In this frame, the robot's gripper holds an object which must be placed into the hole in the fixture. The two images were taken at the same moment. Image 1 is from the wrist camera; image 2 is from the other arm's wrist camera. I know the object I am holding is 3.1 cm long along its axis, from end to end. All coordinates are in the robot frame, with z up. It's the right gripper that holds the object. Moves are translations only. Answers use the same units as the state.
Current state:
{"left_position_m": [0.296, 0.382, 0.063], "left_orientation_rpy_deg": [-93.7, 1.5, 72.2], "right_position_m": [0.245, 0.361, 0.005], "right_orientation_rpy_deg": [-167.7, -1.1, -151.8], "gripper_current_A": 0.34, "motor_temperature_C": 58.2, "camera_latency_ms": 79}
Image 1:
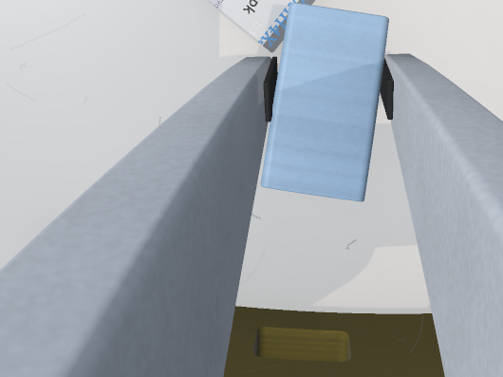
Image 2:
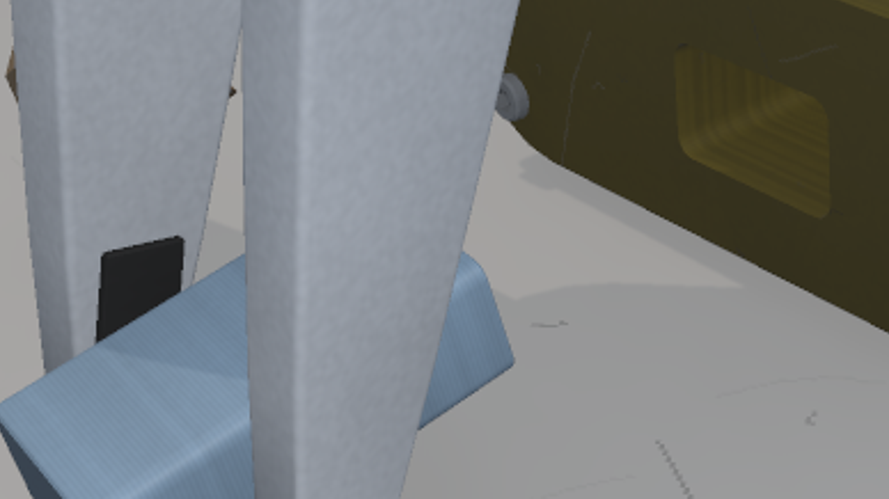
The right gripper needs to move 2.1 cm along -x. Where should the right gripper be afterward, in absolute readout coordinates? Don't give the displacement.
[0.224, 0.361, 0.005]

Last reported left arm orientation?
[-93.7, 1.5, 72.2]
